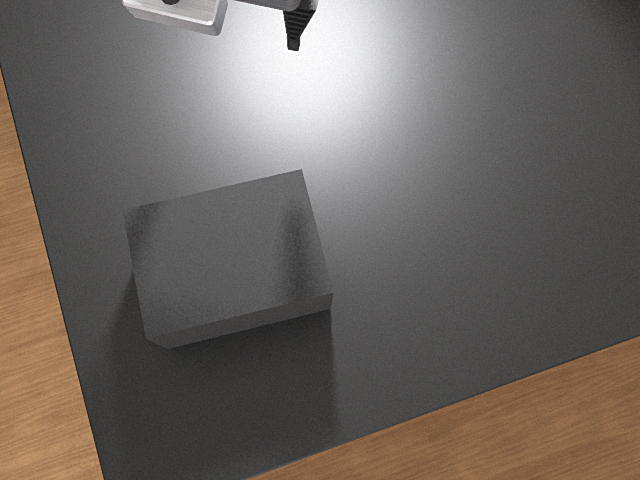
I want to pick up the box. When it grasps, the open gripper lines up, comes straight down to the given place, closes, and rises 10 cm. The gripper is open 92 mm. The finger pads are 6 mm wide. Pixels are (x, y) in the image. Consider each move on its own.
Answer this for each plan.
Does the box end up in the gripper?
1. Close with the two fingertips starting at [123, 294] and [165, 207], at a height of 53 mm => No
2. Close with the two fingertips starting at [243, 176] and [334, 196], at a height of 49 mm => No
